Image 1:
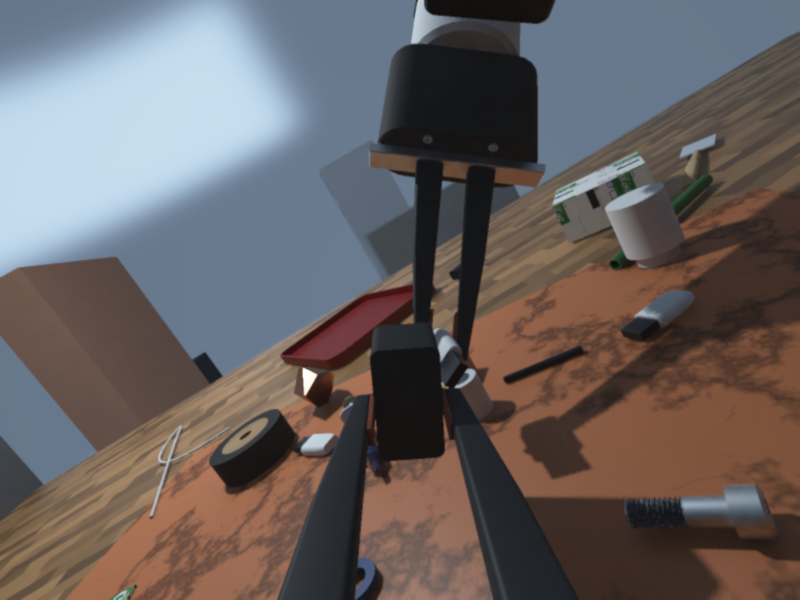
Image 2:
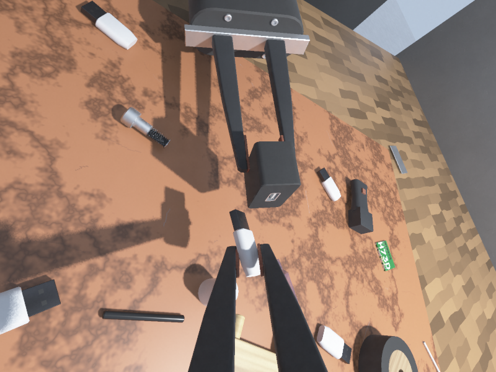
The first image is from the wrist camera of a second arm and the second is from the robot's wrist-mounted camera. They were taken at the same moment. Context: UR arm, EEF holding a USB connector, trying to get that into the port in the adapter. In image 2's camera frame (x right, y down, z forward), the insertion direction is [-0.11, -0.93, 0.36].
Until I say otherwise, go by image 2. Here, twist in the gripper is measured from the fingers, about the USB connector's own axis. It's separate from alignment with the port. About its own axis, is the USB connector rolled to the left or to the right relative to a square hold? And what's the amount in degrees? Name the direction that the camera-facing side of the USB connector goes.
25.0° left
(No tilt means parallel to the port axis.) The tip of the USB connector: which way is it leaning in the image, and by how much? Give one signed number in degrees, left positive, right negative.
9.9°
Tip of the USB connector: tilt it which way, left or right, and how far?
9.9° to the right
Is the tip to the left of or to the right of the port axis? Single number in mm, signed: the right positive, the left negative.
-21.6
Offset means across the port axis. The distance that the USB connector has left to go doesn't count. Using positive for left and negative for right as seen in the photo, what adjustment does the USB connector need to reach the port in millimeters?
-21.6 mm
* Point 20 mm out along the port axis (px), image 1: (404, 351)
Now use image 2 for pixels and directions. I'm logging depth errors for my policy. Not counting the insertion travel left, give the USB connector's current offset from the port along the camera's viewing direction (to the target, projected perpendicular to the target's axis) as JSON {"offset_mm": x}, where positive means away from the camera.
{"offset_mm": 1.7}
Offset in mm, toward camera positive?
-1.7 mm
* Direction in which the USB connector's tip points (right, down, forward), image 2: [-0.27, -0.87, 0.40]
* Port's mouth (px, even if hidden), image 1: (405, 370)
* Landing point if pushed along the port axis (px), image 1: (459, 382)
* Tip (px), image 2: (237, 212)
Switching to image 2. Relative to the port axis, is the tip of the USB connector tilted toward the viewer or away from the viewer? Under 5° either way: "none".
none
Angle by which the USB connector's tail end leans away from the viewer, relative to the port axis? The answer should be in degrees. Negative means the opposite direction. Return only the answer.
-2.6
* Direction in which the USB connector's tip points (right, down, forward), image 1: [0.18, 0.32, -0.93]
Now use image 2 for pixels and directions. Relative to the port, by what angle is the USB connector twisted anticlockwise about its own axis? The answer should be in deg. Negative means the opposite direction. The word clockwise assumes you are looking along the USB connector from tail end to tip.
+35.6
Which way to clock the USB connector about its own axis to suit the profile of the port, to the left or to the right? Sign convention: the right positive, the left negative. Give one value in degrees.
+35.6
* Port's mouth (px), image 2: (272, 197)
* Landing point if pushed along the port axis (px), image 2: (236, 202)
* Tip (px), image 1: (456, 376)
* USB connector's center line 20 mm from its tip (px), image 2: (246, 245)
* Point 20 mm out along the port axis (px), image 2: (277, 231)
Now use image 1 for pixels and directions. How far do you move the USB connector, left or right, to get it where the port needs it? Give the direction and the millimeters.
19.4 mm left
